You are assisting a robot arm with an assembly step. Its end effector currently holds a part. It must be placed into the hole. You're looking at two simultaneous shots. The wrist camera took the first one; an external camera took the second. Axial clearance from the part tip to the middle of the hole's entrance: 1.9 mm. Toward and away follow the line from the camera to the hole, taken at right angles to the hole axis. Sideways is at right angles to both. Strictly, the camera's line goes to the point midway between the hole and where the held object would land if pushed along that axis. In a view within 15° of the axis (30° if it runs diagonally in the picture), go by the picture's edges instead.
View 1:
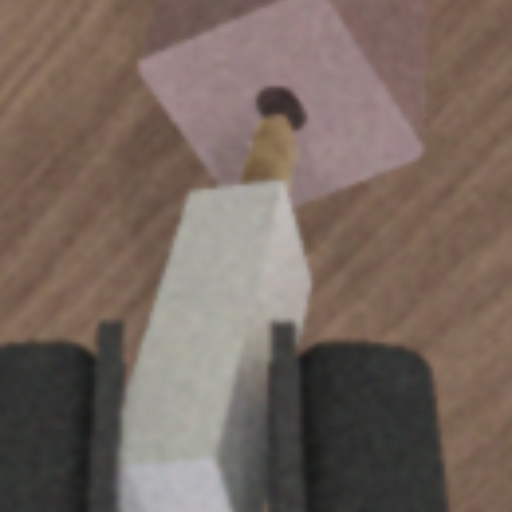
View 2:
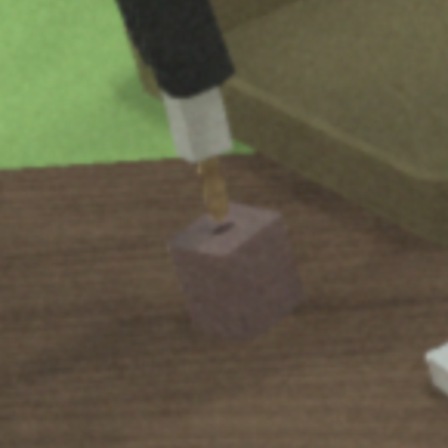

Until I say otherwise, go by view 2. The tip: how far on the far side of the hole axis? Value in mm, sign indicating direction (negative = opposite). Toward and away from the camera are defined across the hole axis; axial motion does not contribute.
-0.1

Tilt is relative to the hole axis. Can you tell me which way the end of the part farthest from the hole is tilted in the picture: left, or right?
Right

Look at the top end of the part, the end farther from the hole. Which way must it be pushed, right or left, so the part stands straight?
Left

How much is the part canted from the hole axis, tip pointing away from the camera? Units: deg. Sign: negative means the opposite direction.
-4.0

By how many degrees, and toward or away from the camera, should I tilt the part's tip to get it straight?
4.0 degrees, away from the camera.

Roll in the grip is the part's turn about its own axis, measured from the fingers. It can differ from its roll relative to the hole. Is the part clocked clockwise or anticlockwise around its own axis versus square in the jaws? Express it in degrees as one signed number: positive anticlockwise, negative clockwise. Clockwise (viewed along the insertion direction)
14.3

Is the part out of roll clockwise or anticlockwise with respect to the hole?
Clockwise

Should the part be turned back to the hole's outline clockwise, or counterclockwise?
counterclockwise

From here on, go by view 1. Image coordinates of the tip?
[280, 125]

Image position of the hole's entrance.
[281, 109]

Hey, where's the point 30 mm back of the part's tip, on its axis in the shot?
[209, 399]

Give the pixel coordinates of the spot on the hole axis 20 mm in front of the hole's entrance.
[255, 297]

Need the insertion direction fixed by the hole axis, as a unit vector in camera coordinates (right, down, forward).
[0.11, -0.55, 0.83]

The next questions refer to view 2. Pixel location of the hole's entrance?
[223, 228]

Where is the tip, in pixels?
[220, 220]

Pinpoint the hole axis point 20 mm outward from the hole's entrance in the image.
[193, 132]

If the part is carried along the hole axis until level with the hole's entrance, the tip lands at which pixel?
[223, 228]

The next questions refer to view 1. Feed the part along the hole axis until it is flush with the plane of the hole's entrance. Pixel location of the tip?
[282, 110]

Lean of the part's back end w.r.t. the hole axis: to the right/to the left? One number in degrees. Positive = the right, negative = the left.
-3.8

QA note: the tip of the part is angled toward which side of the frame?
Right
